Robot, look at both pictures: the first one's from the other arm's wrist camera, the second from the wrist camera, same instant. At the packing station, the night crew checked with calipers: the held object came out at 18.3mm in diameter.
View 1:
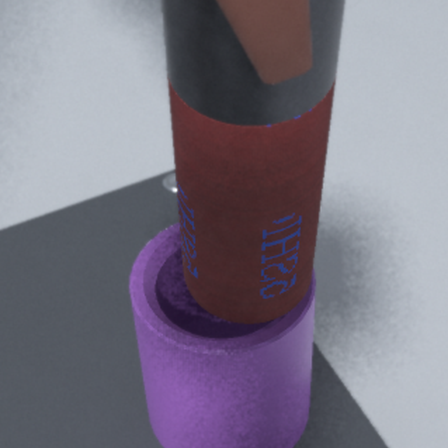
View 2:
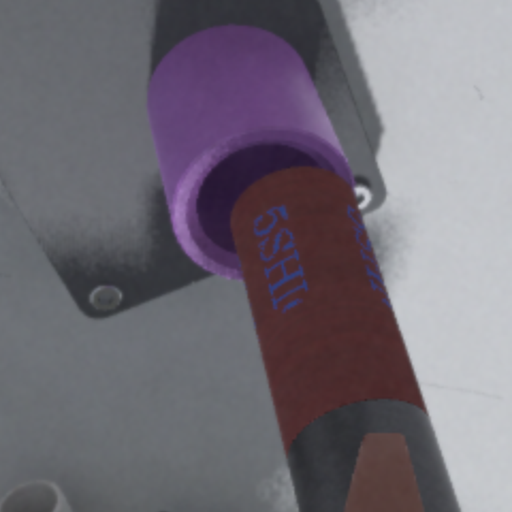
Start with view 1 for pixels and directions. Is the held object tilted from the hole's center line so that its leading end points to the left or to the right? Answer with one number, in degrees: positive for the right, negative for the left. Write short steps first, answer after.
Leading end at [247, 268]
30 mm back along its center line: [250, 130]
If it were straight, that would be at [244, 101]
The difference has a component of 4.6 px to the right
At about 8.44 px/mm, that's 4.6 / 8.44 = 0.5 mm
Its tail end leans asin(0.5 / 30) = 1° that way, so its leading end points to the left
Answer: -1
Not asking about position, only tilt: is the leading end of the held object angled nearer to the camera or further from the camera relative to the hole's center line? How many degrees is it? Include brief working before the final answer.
If it were straight, the held object would be seen about 42° from end-on
It's seen about 32° from end-on
Its tail end leans 42 - 32 = 10° nearer to the camera, so its leading end points further from the camera
Answer: further, 10°
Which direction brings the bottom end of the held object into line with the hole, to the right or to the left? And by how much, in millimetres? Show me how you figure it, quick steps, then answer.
Leading end at [247, 268], hole at [221, 277]
Gap along the axis ≈ 1.5 mm
Pushed straight in, it lands at [247, 275]
Its miss has a component of 25.8 px to the right
Scale that way ≈ 6.98 px/mm
Offset = 25.8 / 6.98 = 3.7 mm
Answer: left, 3.7 mm
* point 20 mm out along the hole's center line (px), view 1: [216, 174]
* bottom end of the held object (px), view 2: [293, 212]
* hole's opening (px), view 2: [265, 208]
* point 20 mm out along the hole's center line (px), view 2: [294, 292]
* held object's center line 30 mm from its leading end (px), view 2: [339, 374]
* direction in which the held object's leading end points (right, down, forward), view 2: [-0.24, -0.72, 0.65]
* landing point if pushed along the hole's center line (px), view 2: [291, 206]
